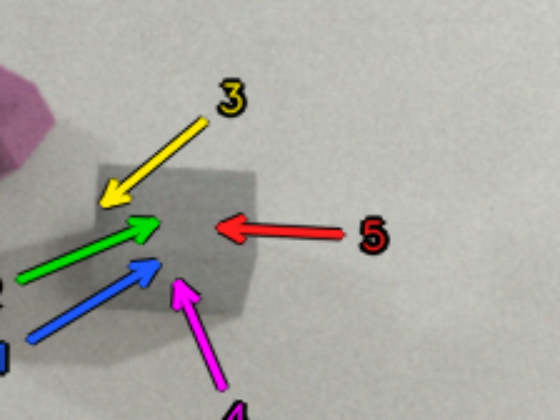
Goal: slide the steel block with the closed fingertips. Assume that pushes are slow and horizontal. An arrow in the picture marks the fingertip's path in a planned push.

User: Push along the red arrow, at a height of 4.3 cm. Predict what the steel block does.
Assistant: It slides along with almost no turn.
